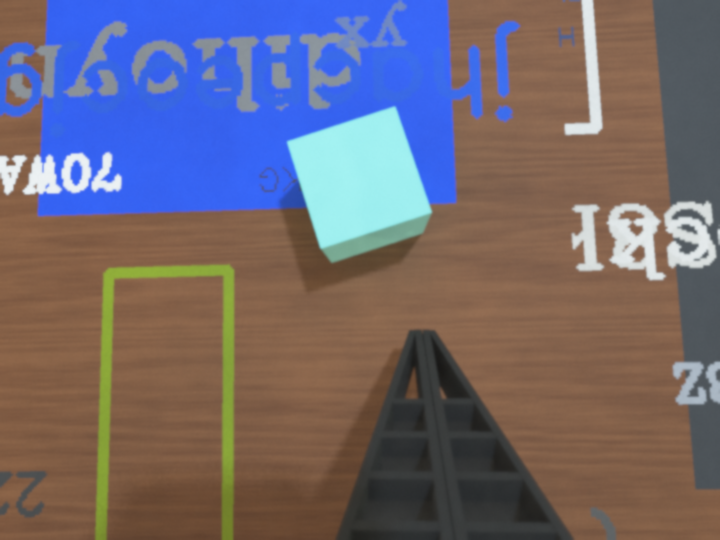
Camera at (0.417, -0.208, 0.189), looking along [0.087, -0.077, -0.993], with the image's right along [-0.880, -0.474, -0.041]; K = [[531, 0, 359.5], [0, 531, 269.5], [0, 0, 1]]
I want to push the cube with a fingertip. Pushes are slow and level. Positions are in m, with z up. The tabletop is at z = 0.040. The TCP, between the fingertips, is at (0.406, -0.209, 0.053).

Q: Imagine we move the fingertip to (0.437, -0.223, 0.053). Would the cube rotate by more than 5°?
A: Yes

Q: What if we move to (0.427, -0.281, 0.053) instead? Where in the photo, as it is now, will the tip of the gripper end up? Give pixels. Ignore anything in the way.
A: (476, 68)

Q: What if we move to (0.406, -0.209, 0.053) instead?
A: (421, 346)
